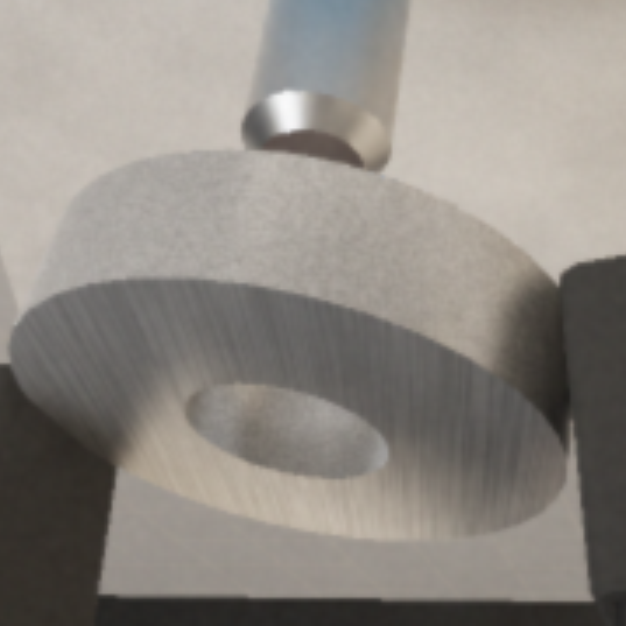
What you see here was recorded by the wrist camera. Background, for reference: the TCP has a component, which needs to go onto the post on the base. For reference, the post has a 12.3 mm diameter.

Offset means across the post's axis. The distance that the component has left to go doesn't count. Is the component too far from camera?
No

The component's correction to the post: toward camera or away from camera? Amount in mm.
Away from camera, 4.5 mm.

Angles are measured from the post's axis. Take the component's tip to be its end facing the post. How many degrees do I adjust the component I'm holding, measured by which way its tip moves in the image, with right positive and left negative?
-5°

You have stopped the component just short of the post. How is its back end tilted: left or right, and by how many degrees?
Left, 5°

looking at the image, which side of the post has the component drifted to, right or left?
right

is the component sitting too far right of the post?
yes
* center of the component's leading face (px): [316, 318]
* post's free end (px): [312, 162]
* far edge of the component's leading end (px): [296, 422]
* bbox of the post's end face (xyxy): [261, 129, 363, 193]
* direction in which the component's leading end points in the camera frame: [0.19, -0.84, 0.50]
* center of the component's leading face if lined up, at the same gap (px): [281, 343]
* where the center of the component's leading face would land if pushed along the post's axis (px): [346, 132]
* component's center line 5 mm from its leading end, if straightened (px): [306, 383]
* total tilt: 5°
